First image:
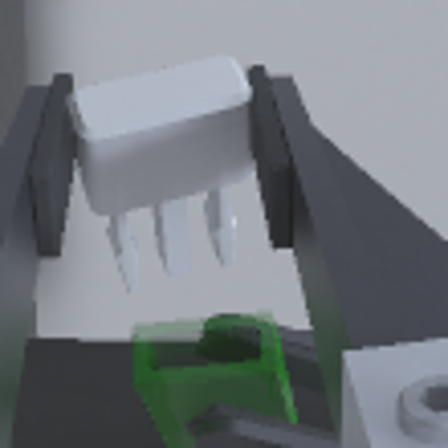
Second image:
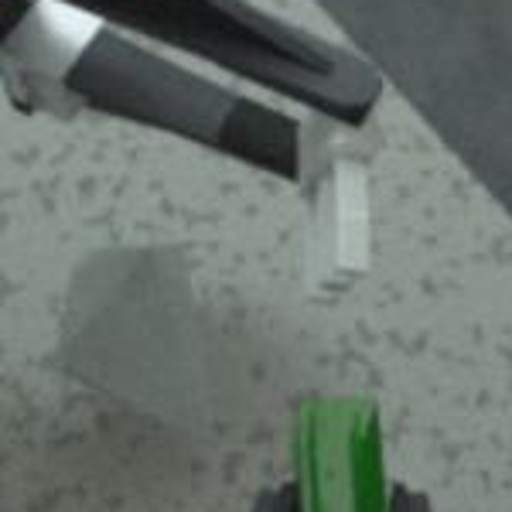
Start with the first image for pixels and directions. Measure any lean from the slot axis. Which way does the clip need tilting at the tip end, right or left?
Right

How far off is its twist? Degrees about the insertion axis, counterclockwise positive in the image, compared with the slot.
+15.8

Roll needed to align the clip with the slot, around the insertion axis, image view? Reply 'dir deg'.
cw 15.8

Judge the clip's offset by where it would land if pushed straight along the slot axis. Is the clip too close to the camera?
No.

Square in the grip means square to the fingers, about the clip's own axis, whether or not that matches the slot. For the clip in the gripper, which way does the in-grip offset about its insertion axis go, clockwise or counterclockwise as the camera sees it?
counterclockwise

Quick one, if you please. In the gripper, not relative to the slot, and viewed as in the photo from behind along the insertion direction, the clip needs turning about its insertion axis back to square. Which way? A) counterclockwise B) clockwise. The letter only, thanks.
B
